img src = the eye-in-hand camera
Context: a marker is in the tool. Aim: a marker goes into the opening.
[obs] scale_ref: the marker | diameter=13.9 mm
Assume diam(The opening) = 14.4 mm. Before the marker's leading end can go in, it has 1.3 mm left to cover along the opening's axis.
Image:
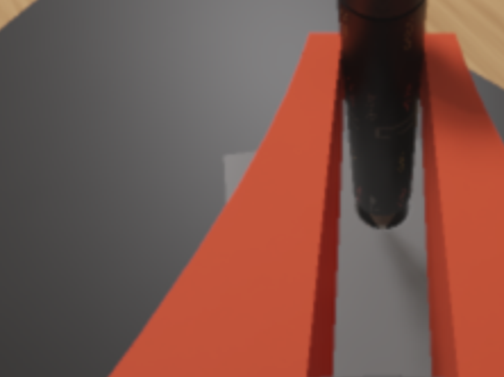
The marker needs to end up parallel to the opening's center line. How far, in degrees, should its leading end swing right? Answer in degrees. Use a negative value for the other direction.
-0.6
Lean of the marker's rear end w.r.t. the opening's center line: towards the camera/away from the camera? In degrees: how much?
11.1 degrees towards
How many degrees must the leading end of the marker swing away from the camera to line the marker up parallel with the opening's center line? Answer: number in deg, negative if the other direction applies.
-11.1
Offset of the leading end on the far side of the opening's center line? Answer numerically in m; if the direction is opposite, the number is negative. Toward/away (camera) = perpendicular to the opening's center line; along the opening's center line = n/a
-0.0076
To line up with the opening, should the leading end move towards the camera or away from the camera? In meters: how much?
0.0076 m away
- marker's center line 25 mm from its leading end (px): x=382, y=194
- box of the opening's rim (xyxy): [357, 182, 409, 228]
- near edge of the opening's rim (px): x=382, y=228
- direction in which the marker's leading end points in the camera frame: [0.00, 0.48, 0.88]
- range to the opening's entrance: 23.5 cm
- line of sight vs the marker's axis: 18.1 degrees
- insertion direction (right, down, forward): [-0.02, 0.64, 0.77]
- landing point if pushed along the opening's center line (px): x=382, y=229
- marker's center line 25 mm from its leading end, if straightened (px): x=384, y=176
